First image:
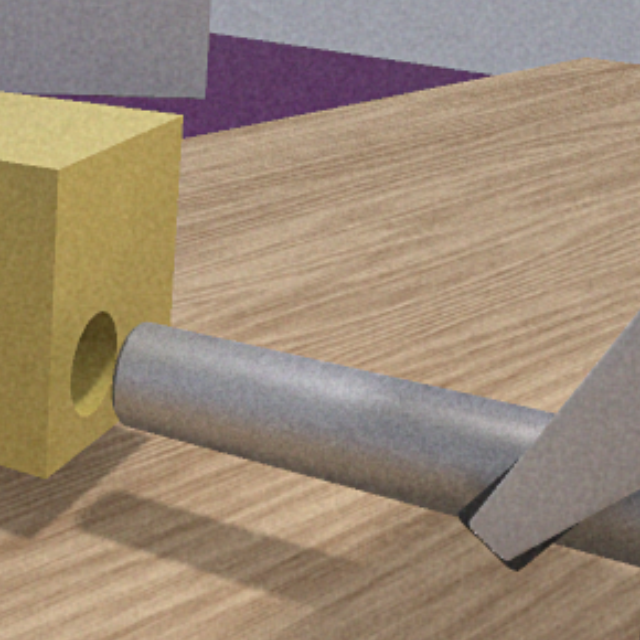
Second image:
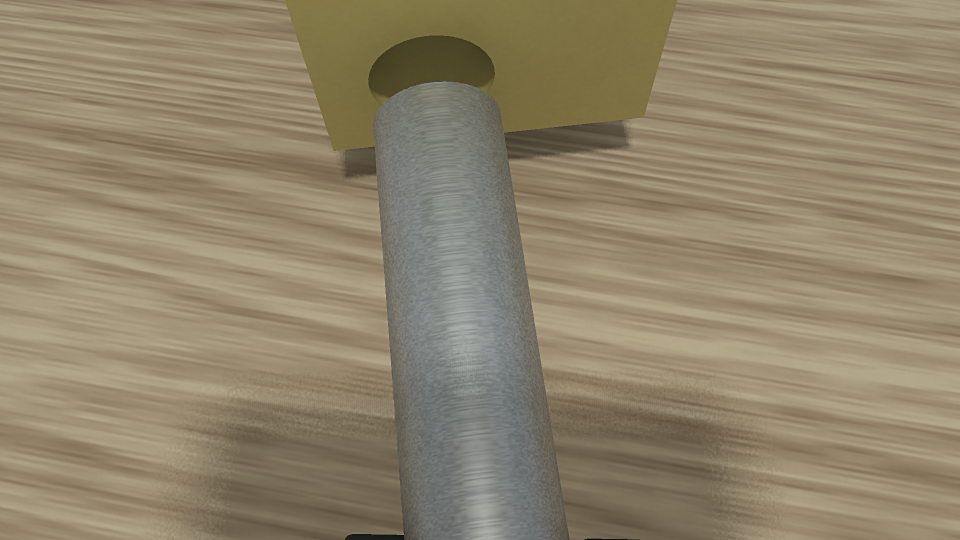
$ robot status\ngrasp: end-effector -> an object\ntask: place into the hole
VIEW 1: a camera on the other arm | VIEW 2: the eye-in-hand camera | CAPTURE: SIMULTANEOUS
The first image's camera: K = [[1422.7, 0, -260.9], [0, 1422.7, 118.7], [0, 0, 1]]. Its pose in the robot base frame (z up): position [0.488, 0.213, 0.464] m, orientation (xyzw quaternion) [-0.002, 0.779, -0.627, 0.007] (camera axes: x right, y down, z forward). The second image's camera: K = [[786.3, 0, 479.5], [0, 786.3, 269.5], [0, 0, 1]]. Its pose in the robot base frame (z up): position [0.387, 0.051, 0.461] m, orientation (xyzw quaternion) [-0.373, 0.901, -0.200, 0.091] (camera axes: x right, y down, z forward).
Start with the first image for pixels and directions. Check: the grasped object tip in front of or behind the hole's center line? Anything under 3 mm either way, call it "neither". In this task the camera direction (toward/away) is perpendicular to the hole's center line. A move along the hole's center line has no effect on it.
neither
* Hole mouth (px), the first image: [94, 363]
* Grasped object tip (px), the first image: [131, 372]
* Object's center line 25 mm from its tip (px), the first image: [304, 415]
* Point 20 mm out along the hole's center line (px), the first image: [226, 396]
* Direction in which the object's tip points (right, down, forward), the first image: [-0.78, -0.13, 0.61]
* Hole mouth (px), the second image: [432, 80]
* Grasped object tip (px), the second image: [436, 117]
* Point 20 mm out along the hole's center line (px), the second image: [448, 217]
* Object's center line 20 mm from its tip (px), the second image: [454, 263]
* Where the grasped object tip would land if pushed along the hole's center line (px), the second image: [432, 79]
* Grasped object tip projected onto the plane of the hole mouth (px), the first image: [94, 363]
